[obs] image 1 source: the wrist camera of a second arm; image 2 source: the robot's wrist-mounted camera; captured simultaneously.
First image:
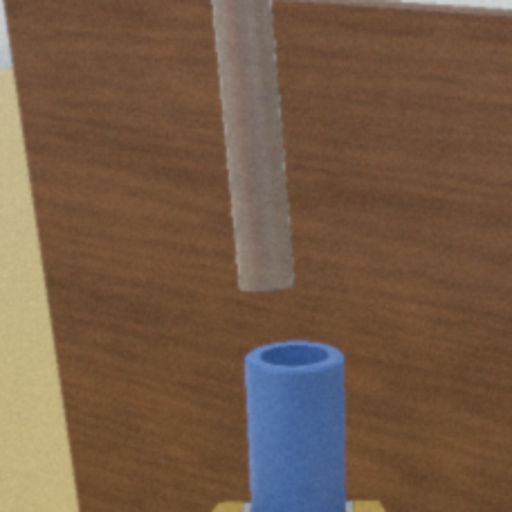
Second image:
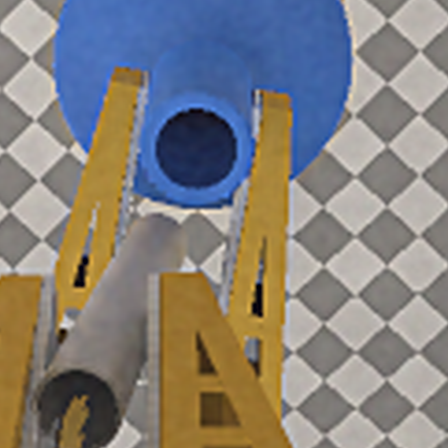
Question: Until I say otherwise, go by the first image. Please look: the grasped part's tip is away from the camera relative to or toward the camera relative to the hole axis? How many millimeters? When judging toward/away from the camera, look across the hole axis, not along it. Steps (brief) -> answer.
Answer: The first image: leading end at (267, 287), hole at (294, 355)
The second image: leading end at (156, 244), hole at (196, 149)
Let g be the gap along the axis, d the offset away from the first image's camera, and s the offset to the right in the first image
s ≈ -3.2 mm
In the first image it looks 8.4 mm out along the axis: 0.95 g + 0.3 d = 8.4
In the second image it looks 10.4 mm out along the axis: 0.23 g - 0.97 d + 0.05 s = 10.4
Solving: g = 11.4 mm, d = -8.2 mm
So: toward, 8.2 mm
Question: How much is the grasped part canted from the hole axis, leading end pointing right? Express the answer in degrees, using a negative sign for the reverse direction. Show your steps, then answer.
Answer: Leading end at (267, 287)
30 mm back along its center line: (244, 26)
If it were straight, that would be at (258, 25)
The difference has a component of 14.6 px left
At about 8.73 px/mm, that's 14.6 / 8.73 = 1.7 mm
Its back end leans asin(1.7 / 30) = 3° that way, so its leading end points right
So: +3
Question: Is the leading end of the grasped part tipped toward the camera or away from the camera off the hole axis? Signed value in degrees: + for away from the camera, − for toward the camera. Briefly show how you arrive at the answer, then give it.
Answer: If it were straight, the grasped part would be seen about 76° from end-on
It's seen about 82° from end-on
Its back end leans 82 - 76 = 6° away from the camera, so its leading end points toward the camera
So: -6
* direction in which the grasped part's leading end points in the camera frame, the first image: [0.08, 0.95, 0.30]
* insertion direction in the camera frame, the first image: [0.02, 0.91, 0.41]
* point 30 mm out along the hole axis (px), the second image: (191, 220)
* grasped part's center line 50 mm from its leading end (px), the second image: (112, 337)
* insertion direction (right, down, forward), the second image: [0.04, -0.28, 0.96]
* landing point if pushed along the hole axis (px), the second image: (159, 216)
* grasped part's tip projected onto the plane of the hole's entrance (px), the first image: (270, 375)
